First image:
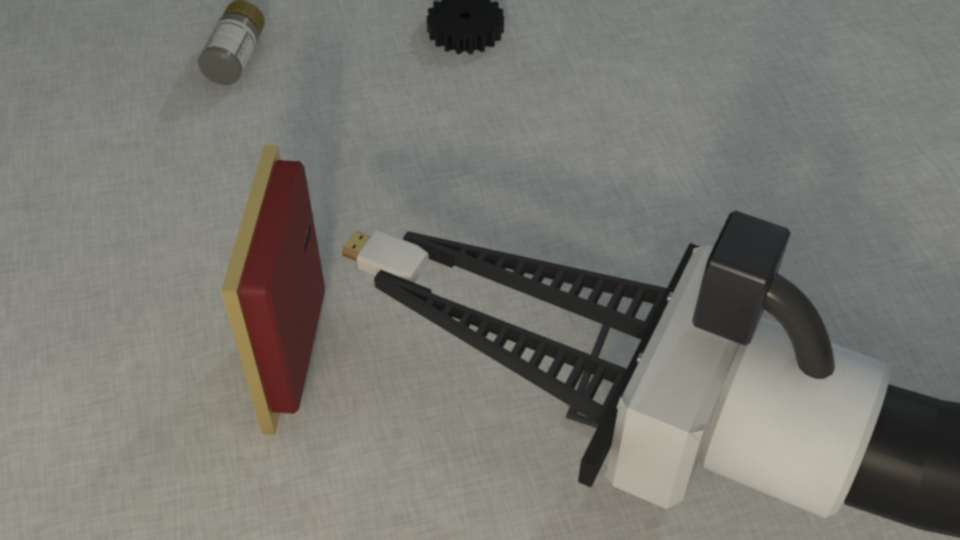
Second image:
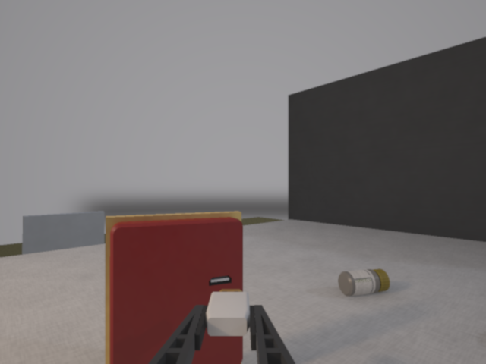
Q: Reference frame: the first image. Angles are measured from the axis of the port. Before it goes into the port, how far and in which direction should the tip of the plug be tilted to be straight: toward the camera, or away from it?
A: 14° toward the camera
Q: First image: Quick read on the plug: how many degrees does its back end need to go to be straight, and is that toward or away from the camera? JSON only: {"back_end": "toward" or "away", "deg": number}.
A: {"back_end": "away", "deg": 14}
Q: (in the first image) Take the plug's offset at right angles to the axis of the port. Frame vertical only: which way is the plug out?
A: Toward the bottom
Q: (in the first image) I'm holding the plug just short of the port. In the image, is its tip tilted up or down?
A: Up
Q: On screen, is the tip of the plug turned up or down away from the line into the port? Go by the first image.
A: up
